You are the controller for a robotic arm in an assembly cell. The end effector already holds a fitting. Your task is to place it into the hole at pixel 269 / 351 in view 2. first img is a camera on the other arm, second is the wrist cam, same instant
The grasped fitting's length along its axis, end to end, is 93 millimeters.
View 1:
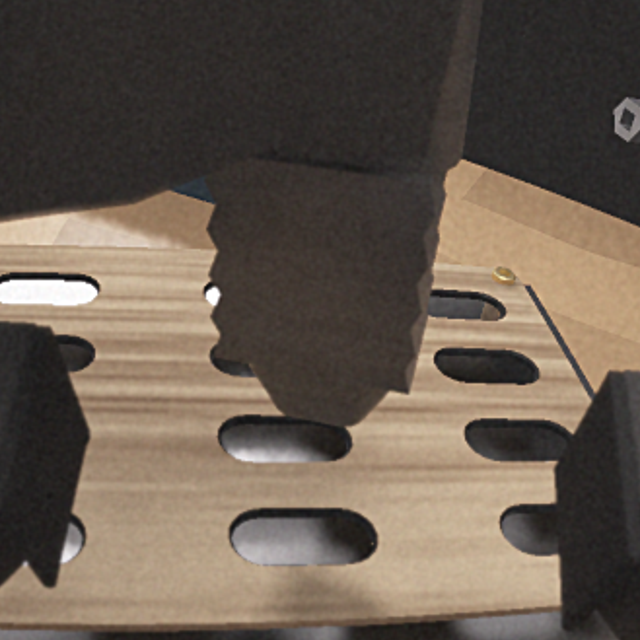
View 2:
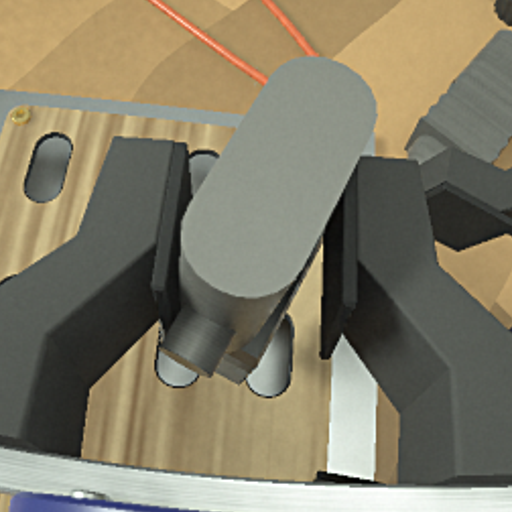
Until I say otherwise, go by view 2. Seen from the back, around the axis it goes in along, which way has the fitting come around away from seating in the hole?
Clockwise
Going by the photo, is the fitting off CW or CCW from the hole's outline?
It's off 23° CW.
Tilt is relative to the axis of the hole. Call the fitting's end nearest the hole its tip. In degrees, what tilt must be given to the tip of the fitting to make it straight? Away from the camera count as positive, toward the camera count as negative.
-7°
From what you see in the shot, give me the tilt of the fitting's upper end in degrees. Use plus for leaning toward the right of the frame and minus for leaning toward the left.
3°
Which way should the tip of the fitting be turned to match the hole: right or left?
Right
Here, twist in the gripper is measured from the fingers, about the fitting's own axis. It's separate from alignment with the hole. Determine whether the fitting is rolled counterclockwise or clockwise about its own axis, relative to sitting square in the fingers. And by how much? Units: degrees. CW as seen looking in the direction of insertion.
clockwise, 23°
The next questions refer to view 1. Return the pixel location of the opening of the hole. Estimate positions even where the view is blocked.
(304, 535)
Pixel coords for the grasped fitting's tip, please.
(319, 407)
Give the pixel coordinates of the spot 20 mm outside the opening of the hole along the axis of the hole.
(323, 456)
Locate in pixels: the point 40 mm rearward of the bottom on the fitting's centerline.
(332, 205)
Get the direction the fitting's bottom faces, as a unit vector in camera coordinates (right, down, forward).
[-0.03, 0.72, 0.69]
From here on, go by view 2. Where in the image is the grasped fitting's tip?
(226, 319)
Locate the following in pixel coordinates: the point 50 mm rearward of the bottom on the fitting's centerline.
(247, 265)
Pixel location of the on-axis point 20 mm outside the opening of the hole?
(279, 330)
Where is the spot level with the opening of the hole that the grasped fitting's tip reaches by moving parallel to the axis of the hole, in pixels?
(222, 340)
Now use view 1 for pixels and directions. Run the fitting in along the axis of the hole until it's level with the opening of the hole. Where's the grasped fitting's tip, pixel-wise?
(303, 480)
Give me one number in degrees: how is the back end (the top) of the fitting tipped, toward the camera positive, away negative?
+4°
